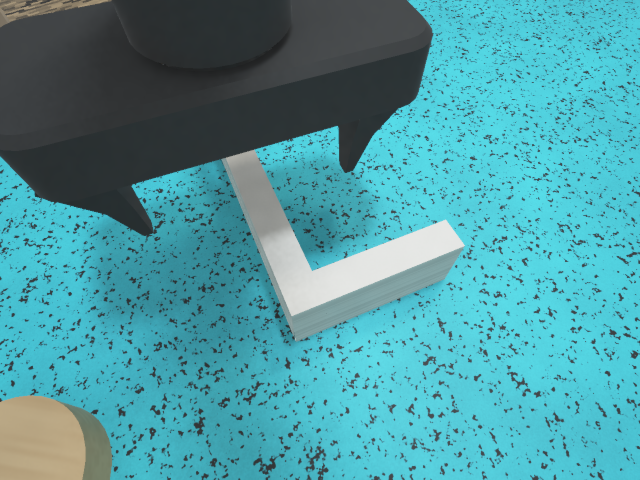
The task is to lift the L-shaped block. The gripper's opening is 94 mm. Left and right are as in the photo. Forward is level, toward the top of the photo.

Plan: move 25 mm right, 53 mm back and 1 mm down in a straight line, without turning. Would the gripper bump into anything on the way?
Yes
